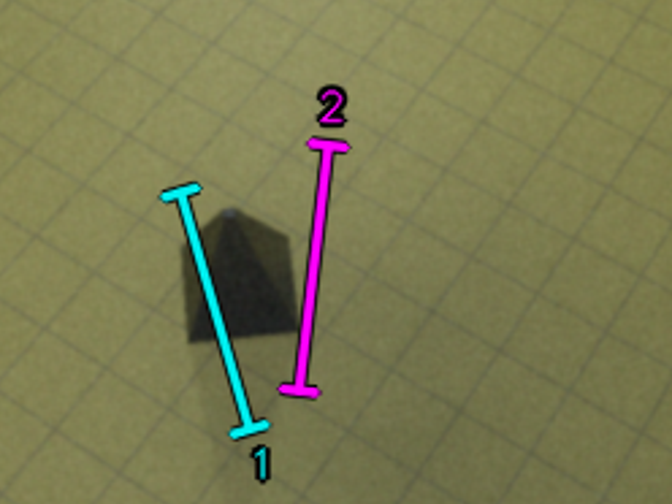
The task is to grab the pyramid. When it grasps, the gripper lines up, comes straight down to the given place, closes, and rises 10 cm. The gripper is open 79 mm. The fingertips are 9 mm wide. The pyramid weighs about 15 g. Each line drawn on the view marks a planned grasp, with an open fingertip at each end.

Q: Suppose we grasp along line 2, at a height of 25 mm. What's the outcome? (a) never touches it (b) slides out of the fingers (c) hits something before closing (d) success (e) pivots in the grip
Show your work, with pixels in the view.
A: Open fingertips: (299, 390) and (328, 145)
Way in: clear.
Between the pads: nothing. They close 10 mm to the side of it.
Answer: a
